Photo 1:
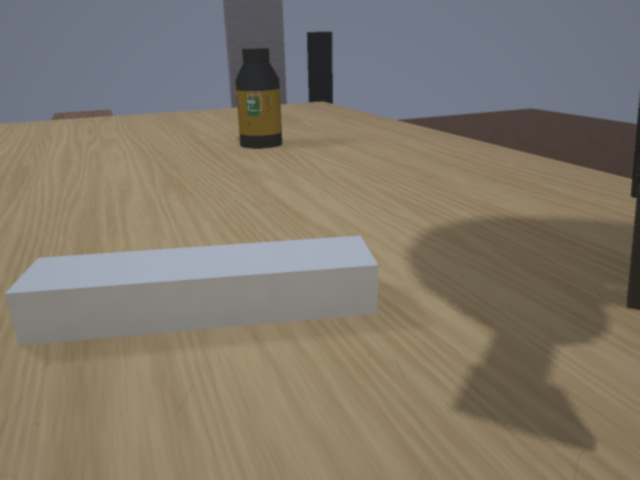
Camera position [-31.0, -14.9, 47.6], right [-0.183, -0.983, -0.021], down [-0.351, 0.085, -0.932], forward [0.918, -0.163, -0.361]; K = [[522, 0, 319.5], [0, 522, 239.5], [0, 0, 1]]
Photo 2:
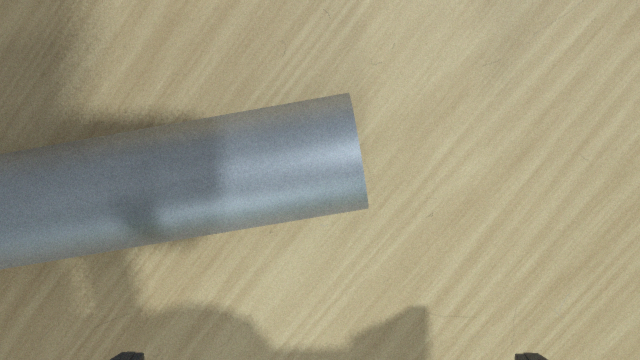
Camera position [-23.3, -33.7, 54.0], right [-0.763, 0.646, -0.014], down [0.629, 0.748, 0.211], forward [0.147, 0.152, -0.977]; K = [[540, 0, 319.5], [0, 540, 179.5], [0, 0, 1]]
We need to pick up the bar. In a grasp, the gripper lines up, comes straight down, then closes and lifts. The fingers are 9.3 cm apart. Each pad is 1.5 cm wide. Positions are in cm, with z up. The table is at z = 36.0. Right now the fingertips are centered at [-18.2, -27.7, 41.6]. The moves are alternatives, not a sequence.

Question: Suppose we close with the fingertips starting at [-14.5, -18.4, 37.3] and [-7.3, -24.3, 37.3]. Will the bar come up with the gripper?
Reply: No

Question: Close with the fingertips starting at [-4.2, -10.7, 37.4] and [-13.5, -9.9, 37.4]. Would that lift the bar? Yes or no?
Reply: Yes

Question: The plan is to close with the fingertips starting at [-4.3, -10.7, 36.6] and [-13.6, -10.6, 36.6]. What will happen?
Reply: It's held firmly, and lifts cleanly.

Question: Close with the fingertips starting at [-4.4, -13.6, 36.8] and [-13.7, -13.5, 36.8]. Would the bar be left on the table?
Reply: No

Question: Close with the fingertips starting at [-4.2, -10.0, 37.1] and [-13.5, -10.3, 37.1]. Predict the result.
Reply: It's held firmly, and lifts cleanly.

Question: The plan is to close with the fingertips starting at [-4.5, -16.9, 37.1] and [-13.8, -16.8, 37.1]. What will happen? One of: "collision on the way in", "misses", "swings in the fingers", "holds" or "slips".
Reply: holds

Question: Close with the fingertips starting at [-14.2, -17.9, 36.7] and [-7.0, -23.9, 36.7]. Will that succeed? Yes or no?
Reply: No

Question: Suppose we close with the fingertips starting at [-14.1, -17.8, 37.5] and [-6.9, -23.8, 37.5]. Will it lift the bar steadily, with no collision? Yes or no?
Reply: No
